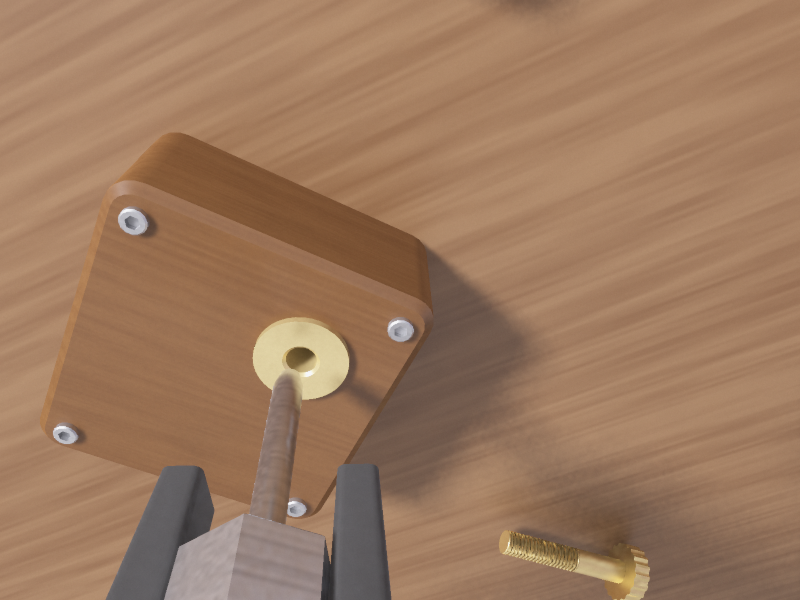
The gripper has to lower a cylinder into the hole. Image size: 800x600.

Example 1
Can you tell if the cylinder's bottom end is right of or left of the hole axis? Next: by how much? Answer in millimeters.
1.3 mm left
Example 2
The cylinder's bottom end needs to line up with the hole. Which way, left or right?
Right
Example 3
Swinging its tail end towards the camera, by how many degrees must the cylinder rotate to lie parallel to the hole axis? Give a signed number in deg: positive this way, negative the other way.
2
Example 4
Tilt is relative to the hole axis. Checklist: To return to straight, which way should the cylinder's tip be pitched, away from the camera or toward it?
The tip should be pitched 2° away from the camera.
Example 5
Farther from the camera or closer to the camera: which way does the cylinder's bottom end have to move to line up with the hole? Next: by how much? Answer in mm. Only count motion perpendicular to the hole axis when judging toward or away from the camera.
1.9 mm farther
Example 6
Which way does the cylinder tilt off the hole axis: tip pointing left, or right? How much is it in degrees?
2 degrees left
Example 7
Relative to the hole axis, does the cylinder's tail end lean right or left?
Right
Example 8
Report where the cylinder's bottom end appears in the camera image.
(290, 376)
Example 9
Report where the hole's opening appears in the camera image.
(301, 362)
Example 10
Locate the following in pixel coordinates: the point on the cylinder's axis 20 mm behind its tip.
(274, 472)
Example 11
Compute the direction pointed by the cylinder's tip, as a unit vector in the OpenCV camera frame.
[-0.04, -0.54, 0.84]
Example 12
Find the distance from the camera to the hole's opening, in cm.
11.4 cm
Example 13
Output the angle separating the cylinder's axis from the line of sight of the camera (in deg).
40
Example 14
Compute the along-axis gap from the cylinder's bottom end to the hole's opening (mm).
6.9
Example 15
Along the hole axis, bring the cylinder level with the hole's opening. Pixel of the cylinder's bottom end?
(295, 351)
